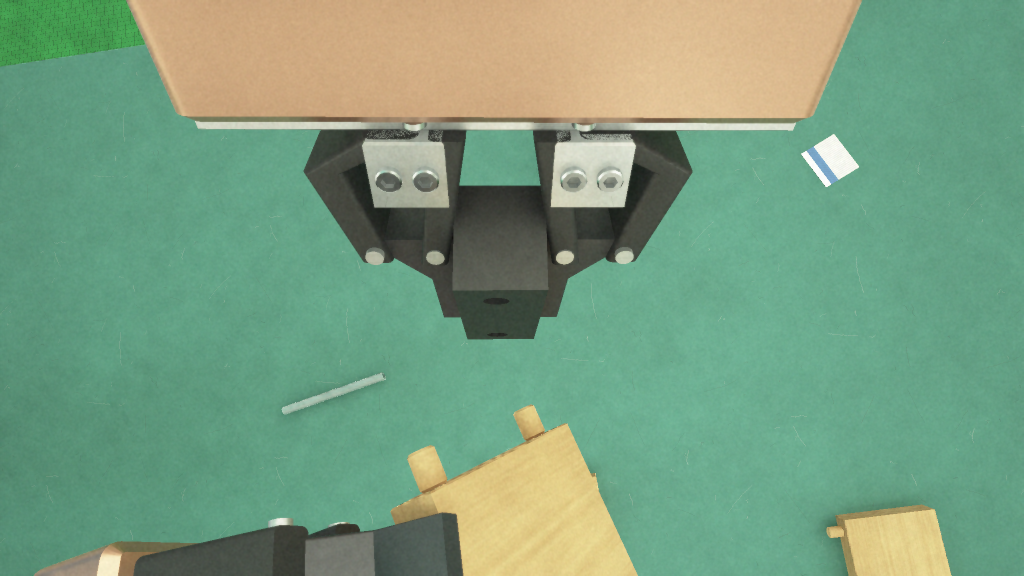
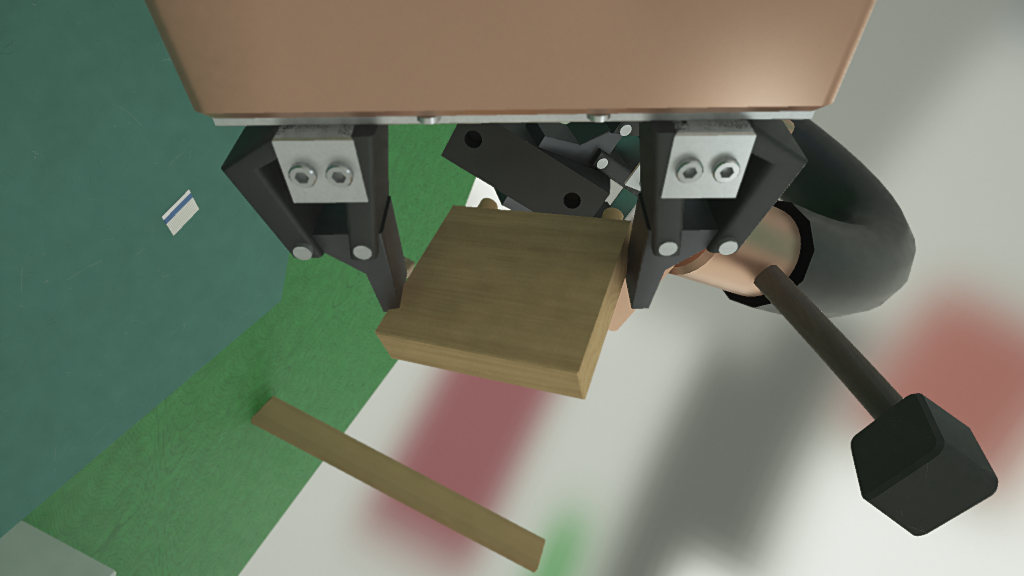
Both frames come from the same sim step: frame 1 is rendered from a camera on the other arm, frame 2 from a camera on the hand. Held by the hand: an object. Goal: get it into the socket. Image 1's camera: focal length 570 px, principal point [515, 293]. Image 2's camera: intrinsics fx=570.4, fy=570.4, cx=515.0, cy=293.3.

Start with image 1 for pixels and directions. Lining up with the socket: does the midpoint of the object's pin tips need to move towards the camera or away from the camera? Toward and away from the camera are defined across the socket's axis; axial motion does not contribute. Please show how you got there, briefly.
Image 1: leading end at [477, 426], socket at [496, 320]
Image 2: leading end at [549, 208], socket at [523, 170]
Let g be the gap along the axis, d the offset away from image 1's camera, and s the offset to the right in image 1
s ≈ -5.1 mm
In image 1 it looks 26.8 mm out along the axis: 0.98 g + 0.22 d = 26.8
In image 2 it looks 12.5 mm across the axis (right is positive): -0.98 d - 0.18 s = 12.5
Solving: g = 30.0 mm, d = -11.8 mm
So: Away
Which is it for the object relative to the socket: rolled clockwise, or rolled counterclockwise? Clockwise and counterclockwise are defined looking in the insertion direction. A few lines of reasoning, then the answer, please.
Across its leading end, its midline runs from [469, 430] to [486, 422]
Matched to the socket, that would run from [466, 431] to [488, 421]
So it's rolled about 38° counterclockwise
So: Counterclockwise
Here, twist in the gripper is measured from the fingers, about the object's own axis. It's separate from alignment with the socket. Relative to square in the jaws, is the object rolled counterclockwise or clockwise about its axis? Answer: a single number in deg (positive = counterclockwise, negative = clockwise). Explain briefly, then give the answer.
Across its leading end, its midline runs from [469, 430] to [486, 422]
Square in the fingers, that would run from [467, 431] to [487, 421]
So it's rolled about 13° counterclockwise
So: 13
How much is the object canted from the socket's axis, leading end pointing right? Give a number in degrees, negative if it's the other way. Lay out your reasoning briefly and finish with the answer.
Leading end at [477, 426]
30 mm back along its center line: [527, 543]
If it were straight, that would be at [477, 555]
The difference has a component of 50.6 px right
At about 4.18 px/mm, that's 50.6 / 4.18 = 12.1 mm
Its back end leans asin(12.1 / 30) = 24° that way, so its leading end points left
So: -24
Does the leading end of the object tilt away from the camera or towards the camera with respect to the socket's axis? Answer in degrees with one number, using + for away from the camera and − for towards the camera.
0
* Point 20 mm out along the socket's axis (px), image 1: [497, 390]
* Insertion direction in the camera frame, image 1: [-0.01, -0.96, 0.26]
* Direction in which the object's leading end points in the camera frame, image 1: [-0.41, -0.88, 0.22]
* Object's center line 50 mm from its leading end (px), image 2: [492, 327]
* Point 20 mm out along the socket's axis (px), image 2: [515, 190]
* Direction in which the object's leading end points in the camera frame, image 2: [0.35, -0.75, 0.56]
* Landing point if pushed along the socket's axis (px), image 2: [557, 176]
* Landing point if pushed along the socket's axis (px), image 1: [478, 310]
